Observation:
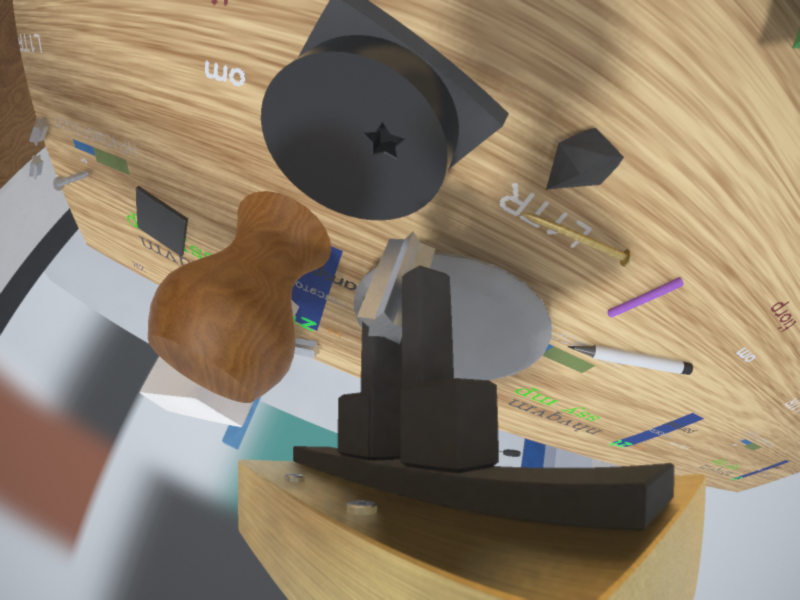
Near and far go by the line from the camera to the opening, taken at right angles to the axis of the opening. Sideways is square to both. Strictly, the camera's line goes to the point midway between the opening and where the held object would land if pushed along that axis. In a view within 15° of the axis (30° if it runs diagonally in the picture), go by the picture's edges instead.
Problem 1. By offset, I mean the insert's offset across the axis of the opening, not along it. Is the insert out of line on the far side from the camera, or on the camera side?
On the far side from the camera, 5 mm.

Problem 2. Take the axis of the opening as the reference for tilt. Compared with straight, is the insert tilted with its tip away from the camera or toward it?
It's tilted with its tip away from the camera.

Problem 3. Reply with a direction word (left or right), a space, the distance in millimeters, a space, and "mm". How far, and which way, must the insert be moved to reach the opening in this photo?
left 22 mm

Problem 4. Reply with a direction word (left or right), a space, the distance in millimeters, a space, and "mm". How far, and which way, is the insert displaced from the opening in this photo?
right 22 mm

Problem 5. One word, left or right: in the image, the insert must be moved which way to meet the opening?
left
